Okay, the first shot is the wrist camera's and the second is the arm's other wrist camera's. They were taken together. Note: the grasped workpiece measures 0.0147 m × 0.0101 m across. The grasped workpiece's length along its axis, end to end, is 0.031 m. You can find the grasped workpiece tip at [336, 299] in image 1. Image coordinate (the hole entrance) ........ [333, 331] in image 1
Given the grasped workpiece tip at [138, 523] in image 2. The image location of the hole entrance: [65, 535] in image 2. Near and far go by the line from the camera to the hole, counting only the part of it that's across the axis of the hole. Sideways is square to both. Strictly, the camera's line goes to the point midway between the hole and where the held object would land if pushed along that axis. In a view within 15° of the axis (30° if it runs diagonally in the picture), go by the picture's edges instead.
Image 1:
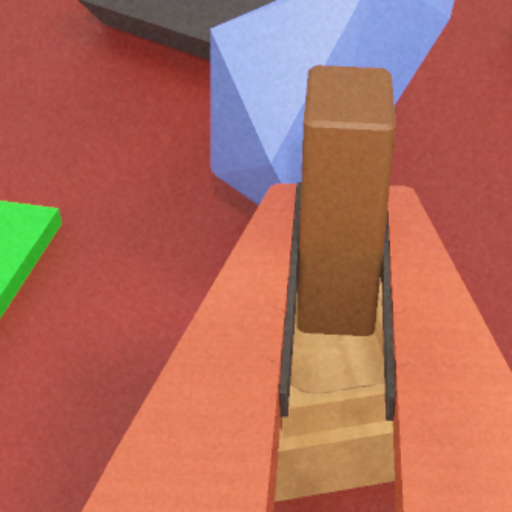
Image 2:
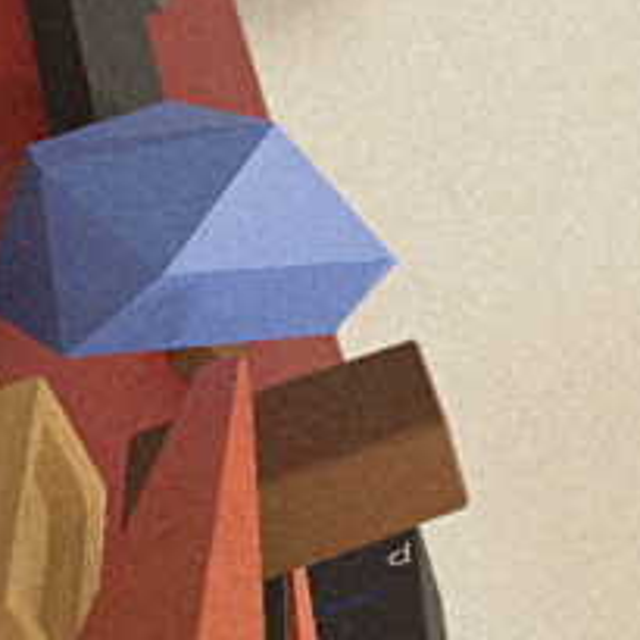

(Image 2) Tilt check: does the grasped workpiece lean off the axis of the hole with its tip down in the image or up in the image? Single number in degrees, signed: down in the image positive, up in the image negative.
1
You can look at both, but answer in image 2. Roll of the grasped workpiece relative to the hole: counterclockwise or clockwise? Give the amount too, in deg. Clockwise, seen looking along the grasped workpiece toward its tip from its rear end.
clockwise, 14 degrees
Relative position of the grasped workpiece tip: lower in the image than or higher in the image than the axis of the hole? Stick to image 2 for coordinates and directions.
lower
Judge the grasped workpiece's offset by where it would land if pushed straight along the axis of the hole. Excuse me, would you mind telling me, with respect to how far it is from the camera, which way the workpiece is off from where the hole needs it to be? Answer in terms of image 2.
Too near the camera
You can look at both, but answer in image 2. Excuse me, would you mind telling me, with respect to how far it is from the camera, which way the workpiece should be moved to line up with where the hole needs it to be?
Farther from the camera
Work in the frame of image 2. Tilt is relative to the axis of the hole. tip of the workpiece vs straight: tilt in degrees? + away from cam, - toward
-5°
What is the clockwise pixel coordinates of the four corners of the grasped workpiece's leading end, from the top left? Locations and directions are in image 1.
[304, 265], [369, 269], [371, 336], [300, 332]
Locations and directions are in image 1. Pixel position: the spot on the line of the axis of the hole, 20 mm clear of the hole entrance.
[335, 222]
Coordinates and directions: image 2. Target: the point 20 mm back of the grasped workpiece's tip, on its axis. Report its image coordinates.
[335, 454]
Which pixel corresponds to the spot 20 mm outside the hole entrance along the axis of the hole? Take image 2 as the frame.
[261, 471]
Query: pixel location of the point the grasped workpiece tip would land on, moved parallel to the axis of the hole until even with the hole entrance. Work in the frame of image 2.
[64, 547]
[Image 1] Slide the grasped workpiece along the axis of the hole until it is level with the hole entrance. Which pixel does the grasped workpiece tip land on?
[335, 337]
